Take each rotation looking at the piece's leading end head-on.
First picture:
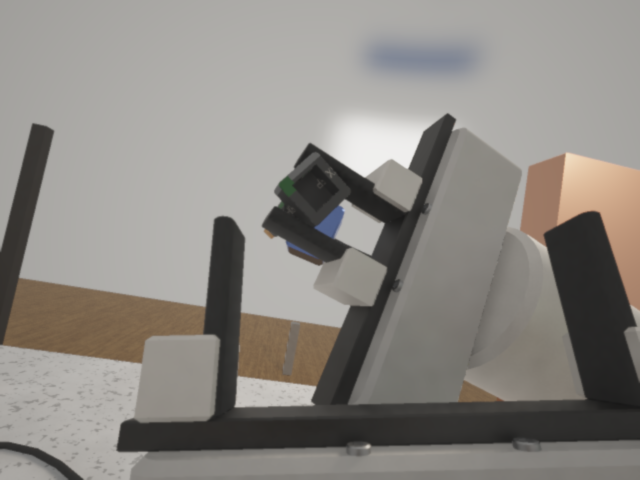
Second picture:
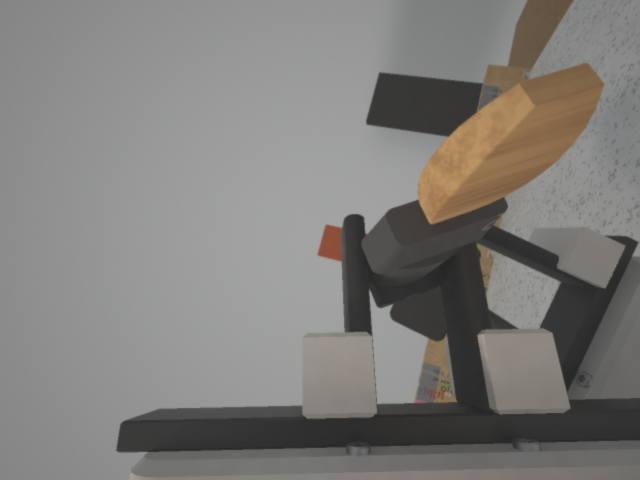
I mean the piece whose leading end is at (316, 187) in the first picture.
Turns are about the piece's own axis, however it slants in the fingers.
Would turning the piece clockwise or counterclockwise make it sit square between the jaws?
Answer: Counterclockwise
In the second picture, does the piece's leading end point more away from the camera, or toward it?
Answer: Away
